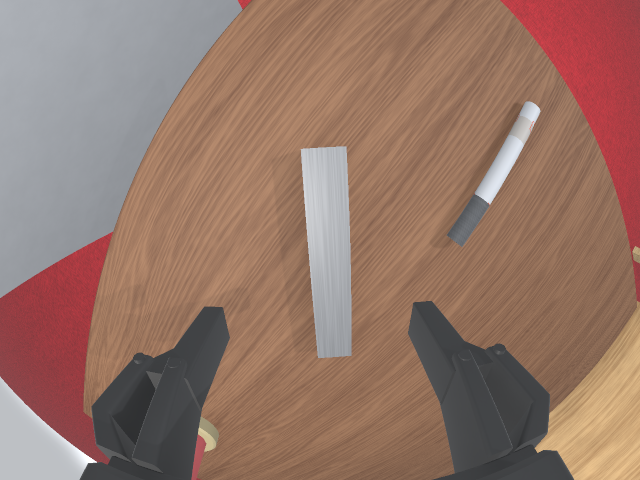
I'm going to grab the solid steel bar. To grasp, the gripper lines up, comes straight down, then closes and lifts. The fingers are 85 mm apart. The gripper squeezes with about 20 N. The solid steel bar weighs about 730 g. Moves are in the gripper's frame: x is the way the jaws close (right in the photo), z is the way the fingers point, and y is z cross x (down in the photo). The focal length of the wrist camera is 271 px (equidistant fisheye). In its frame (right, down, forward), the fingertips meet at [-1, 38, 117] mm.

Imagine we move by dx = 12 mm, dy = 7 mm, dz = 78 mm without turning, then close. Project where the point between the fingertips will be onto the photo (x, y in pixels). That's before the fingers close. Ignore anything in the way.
[333, 267]

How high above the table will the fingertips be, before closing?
16 mm

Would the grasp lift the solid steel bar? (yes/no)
yes

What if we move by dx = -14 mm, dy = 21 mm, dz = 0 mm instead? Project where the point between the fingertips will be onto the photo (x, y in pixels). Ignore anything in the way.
[290, 358]

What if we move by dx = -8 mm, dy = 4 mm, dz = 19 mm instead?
[302, 308]

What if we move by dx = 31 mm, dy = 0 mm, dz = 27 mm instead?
[375, 292]

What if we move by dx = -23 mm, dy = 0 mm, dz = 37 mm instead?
[277, 286]

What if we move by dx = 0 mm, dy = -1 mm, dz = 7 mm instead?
[318, 314]

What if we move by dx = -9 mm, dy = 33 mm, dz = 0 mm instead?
[303, 375]

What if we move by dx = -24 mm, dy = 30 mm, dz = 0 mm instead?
[272, 370]
